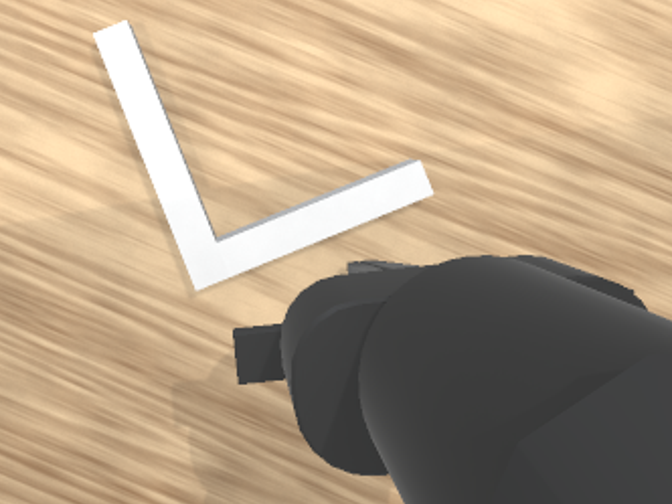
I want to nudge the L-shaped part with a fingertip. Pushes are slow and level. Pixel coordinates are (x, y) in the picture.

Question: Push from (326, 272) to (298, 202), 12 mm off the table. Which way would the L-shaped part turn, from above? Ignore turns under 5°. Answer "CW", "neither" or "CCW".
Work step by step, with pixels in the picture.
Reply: In the picture, it goes mostly up.
The center of mass is at (233, 181).
The push's line passes right of the center of mass.
Pushing up, right of the center of mass, turns it counterclockwise.
Answer: CCW
